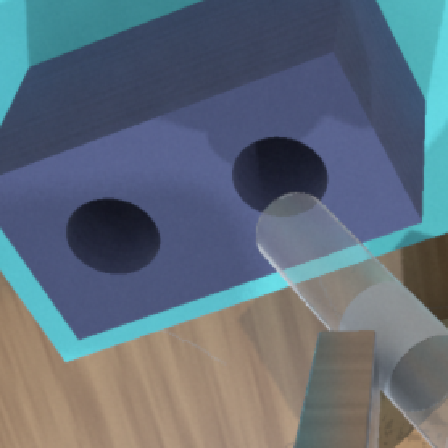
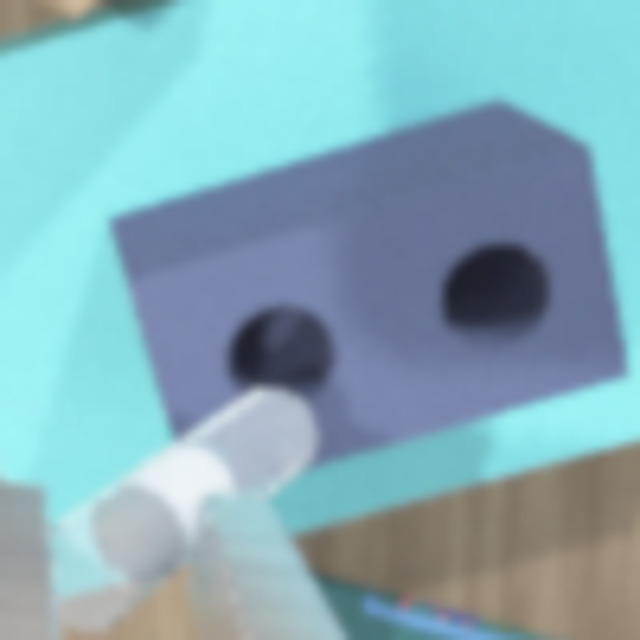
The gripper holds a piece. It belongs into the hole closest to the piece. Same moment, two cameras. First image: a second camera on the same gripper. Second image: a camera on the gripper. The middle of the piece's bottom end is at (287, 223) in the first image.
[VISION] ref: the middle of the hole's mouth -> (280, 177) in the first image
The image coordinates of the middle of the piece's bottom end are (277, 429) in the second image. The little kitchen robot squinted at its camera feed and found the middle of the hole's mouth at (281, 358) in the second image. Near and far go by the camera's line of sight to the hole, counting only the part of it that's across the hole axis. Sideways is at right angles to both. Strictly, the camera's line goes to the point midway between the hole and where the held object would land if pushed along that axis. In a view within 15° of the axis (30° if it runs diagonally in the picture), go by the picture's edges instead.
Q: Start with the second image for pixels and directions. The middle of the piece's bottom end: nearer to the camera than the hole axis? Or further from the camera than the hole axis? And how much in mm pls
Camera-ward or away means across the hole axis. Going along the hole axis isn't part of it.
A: 1.1 mm further
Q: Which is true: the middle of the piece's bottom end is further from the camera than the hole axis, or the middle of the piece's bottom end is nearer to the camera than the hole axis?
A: Further
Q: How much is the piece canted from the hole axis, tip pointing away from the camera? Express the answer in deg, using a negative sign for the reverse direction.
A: 19
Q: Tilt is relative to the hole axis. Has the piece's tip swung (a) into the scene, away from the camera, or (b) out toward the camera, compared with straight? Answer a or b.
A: a
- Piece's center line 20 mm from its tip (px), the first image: (374, 317)
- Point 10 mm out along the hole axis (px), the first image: (271, 225)
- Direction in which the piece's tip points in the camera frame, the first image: [-0.54, -0.41, 0.73]
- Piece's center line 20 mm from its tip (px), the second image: (191, 493)
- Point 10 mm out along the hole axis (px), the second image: (299, 390)
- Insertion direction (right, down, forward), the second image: [-0.01, -0.34, 0.94]
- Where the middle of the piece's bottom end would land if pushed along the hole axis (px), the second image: (254, 382)
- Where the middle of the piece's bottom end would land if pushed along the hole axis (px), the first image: (298, 157)
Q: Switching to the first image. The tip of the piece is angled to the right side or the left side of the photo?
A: It is angled to the left side.
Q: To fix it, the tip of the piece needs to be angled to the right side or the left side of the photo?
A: It needs to be angled to the right side.
